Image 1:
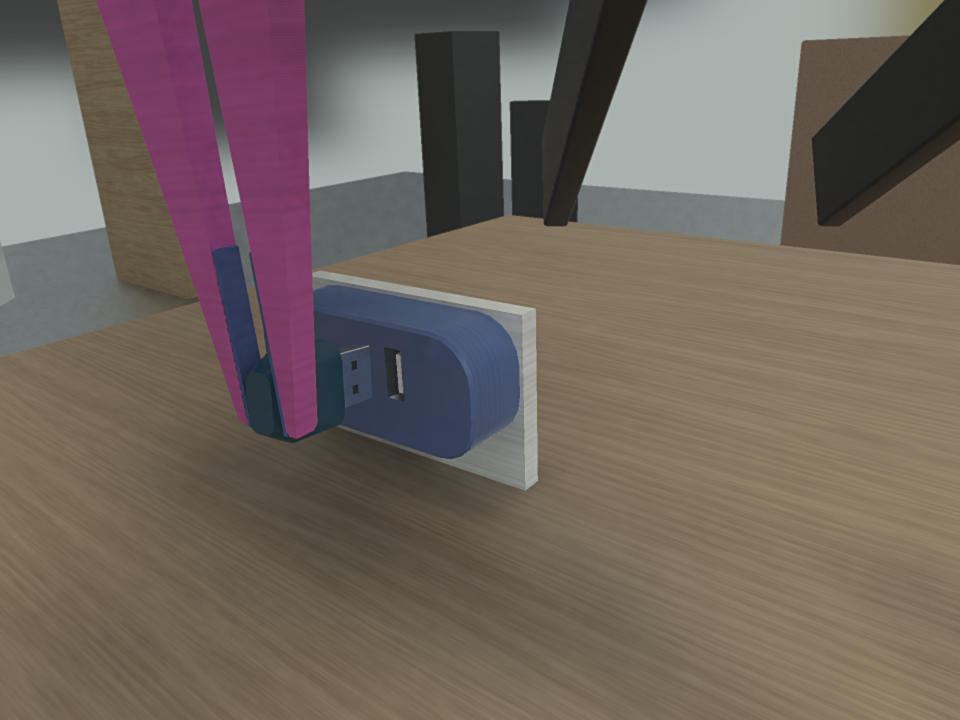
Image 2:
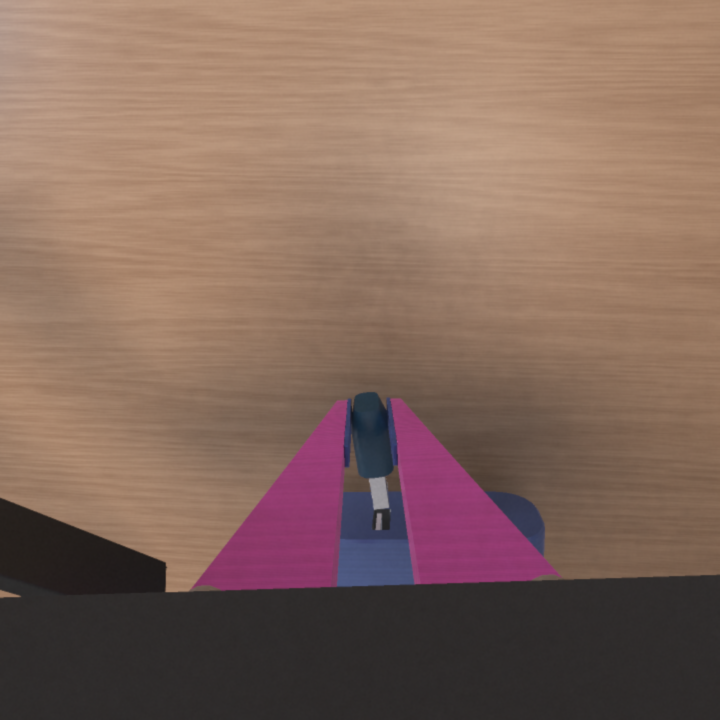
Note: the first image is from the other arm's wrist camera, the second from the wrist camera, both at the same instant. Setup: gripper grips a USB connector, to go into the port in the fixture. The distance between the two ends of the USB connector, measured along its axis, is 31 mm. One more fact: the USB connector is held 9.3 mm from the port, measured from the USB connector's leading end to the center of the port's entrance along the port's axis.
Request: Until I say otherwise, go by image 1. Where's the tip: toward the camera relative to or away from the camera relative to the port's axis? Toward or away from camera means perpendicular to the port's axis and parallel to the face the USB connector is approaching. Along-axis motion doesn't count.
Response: toward

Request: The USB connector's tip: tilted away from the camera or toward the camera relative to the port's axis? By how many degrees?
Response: away, 9 degrees

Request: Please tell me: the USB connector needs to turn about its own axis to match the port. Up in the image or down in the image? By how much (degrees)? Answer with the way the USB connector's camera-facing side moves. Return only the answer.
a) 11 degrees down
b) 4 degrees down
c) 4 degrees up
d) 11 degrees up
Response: b

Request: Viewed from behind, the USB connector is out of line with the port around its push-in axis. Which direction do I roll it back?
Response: Clockwise

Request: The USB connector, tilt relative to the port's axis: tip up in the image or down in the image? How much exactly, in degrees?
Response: down, 4 degrees

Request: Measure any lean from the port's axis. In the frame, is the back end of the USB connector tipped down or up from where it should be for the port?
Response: up

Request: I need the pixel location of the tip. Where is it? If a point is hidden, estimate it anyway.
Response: (363, 370)

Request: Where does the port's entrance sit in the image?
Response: (394, 374)

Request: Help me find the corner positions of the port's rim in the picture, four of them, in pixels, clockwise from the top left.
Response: (383, 346), (400, 350), (404, 402), (388, 397)

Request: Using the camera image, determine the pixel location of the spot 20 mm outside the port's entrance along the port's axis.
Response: (331, 404)

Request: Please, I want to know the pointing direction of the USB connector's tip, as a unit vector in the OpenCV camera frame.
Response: [0.53, -0.20, 0.83]

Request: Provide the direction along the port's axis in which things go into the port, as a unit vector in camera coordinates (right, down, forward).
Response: [0.60, -0.32, 0.73]

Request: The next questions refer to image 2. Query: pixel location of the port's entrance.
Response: (381, 519)

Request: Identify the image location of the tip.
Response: (380, 496)

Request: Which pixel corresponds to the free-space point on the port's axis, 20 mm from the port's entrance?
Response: (379, 456)

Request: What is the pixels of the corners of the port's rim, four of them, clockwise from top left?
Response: (373, 508), (390, 508), (389, 530), (371, 530)

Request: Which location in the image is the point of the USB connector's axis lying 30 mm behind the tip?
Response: (366, 404)

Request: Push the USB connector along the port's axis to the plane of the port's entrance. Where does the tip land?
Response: (381, 526)

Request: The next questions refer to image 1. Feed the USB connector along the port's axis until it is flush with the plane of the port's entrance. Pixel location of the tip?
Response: (392, 357)
